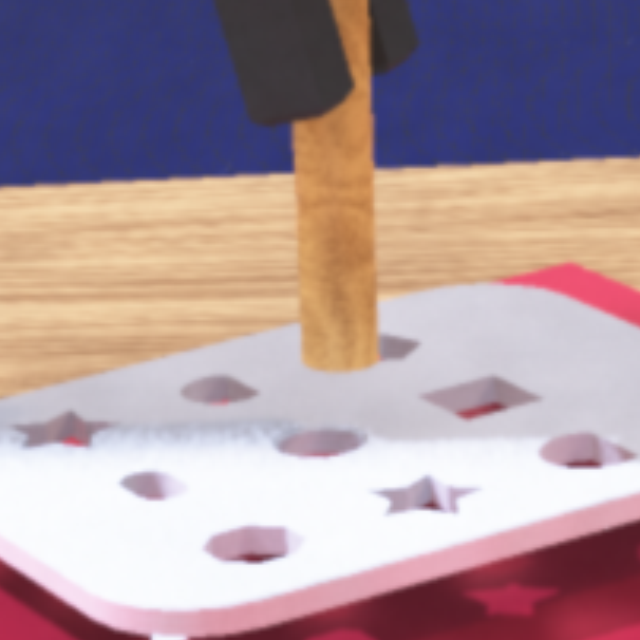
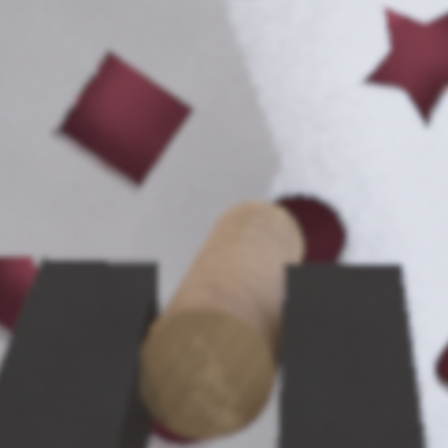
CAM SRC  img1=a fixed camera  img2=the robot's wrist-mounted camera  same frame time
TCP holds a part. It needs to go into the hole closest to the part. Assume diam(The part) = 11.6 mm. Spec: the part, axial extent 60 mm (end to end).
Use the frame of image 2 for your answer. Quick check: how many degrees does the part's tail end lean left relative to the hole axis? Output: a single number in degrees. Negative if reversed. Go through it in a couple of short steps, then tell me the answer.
Tip at (255, 246)
50 mm back along its center line: (217, 346)
If it were straight, that would be at (235, 361)
The difference has a component of 17.7 px left
At about 11.08 px/mm, that's 17.7 / 11.08 = 1.6 mm
Its tail end leans asin(1.6 / 50) = 2° that way, so its tip points right
Answer: 2
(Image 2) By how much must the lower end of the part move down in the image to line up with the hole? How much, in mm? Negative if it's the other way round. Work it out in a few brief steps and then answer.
Tip at (255, 246), hole at (299, 241)
Gap along the axis ≈ 11.0 mm
Pushed straight in, it lands at (258, 228)
Its miss has a component of 13.0 px up in the image
Scale that way ≈ 7.37 px/mm
Offset = 13.0 / 7.37 = 1.8 mm
Answer: 1.8
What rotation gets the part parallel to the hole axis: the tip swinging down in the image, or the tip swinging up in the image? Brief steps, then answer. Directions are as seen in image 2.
Tip at (255, 246)
50 mm back along its center line: (217, 346)
If it were straight, that would be at (235, 361)
The difference has a component of 15.5 px up in the image
At about 10.49 px/mm, that's 15.5 / 10.49 = 1.5 mm
Its tail end leans asin(1.5 / 50) = 2° that way, so its tip points down in the image
Answer: Up
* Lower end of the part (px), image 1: (340, 359)
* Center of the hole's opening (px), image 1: (319, 440)
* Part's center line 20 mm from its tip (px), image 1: (336, 230)
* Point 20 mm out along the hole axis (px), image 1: (309, 313)
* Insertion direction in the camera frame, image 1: [0.09, 0.97, 0.22]
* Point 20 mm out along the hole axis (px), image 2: (298, 276)
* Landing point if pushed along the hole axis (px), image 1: (345, 429)
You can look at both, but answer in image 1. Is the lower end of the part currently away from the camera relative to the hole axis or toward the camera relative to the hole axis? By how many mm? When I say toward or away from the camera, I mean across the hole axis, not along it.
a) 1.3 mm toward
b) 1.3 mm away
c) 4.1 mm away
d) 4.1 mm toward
c
